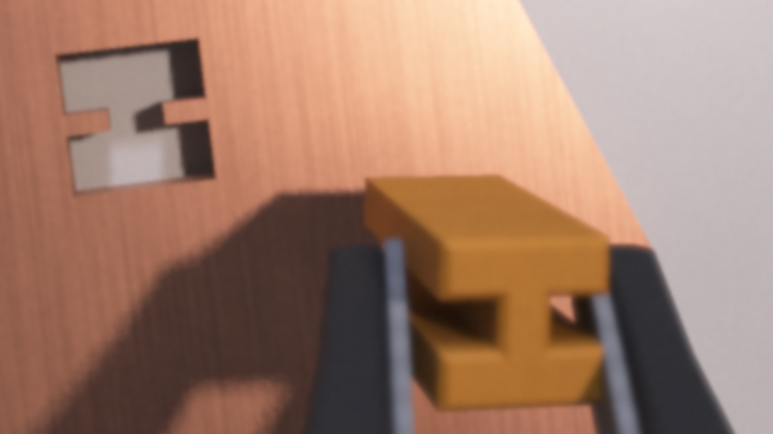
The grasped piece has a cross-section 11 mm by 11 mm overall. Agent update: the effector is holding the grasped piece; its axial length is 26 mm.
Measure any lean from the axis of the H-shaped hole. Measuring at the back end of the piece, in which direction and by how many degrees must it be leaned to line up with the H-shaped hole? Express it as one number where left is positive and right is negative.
+3°
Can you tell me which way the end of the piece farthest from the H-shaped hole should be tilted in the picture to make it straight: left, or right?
Left
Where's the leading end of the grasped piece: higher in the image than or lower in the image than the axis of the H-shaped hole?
Lower
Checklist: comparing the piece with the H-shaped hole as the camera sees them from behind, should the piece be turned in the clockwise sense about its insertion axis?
No
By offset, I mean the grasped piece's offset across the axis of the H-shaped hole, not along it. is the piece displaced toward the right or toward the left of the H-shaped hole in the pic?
toward the right
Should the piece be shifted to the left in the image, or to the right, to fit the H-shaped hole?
It should be shifted to the left.
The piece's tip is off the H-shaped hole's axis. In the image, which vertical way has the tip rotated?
Up
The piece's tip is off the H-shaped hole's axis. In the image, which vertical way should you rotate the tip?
Down
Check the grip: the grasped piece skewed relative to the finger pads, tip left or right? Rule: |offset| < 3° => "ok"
Left
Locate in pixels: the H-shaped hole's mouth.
(136, 117)
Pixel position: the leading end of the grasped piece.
(430, 242)
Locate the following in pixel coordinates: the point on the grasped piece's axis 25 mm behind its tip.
(522, 322)
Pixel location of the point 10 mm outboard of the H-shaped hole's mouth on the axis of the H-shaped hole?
(134, 124)
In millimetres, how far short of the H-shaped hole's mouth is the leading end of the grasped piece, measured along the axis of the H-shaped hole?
Can't tell exactly from nearly end-on: roughly 4 to 18 mm. A look from the side would help.
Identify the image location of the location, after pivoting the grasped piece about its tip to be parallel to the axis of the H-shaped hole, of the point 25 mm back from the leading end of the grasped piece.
(504, 297)
